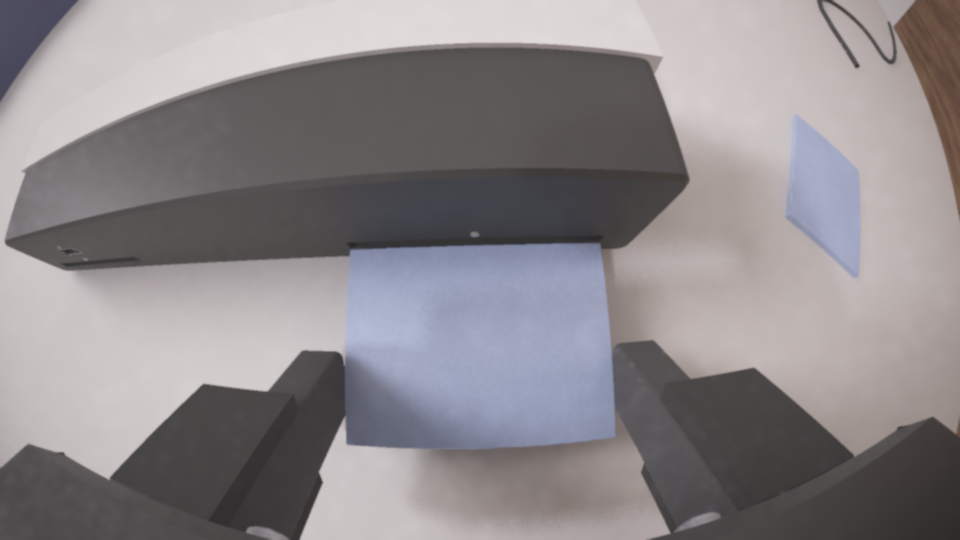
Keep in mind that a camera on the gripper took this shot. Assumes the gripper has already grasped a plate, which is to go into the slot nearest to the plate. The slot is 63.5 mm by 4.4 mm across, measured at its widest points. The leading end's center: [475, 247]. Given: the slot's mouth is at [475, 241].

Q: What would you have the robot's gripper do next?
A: It's lined up and straight, so push it straight in.

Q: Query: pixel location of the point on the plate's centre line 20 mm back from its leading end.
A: [477, 329]

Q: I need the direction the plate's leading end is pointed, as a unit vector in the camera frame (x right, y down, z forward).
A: [-0.03, -0.96, 0.28]

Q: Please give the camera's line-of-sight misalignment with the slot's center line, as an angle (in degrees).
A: 70

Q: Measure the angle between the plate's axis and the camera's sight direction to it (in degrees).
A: 70

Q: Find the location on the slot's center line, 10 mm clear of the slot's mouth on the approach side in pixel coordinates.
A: [476, 281]

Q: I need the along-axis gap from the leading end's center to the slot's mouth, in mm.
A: 1

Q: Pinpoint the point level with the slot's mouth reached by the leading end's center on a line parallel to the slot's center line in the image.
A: [475, 242]
